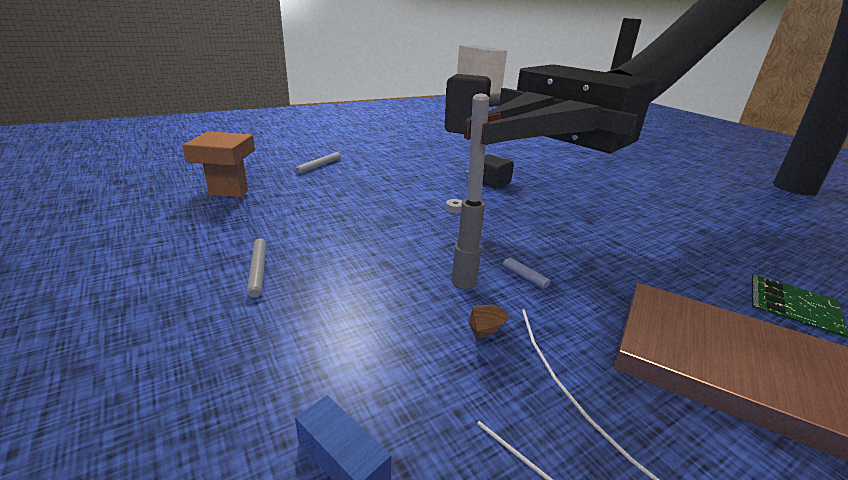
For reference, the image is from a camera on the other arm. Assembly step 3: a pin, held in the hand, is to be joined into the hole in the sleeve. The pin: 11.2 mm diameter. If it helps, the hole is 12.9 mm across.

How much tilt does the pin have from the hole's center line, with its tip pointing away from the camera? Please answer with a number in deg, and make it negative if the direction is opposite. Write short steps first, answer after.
If it were straight, the pin would be seen about 67° from end-on
It's seen about 60° from end-on
Its back end leans 67 - 60 = 7° nearer to the camera, so its tip points further from the camera
Answer: 7
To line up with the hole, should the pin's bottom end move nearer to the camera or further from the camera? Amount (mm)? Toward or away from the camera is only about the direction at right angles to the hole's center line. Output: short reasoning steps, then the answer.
Tip at x=474, y=199, hole at x=473, y=202
Gap along the axis ≈ 3.0 mm
Pushed straight in, it lands at x=473, y=203
Its miss has a component of 0.4 px nearer to the camera
Scale that way ≈ 0.52 px/mm
Offset = 0.4 / 0.52 = 0.8 mm
Answer: Further, 0.8 mm
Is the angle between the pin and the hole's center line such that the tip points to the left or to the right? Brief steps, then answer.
Tip at x=474, y=199
50 mm back along its center line: x=478, y=139
If it were straight, that would be at x=481, y=136
The difference has a component of 3.0 px to the left
At about 1.39 px/mm, that's 3.0 / 1.39 = 2.2 mm
Its back end leans asin(2.2 / 50) = 3° that way, so its tip points to the right
Answer: Right
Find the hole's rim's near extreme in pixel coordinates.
x=473, y=206
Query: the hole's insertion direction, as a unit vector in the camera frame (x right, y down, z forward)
[-0.05, 0.87, 0.49]
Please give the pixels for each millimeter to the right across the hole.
1.3
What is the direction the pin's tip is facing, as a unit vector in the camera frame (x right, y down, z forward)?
[0.01, 0.81, 0.58]
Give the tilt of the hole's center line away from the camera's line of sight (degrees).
66°
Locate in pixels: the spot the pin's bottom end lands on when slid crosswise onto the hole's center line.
x=473, y=199
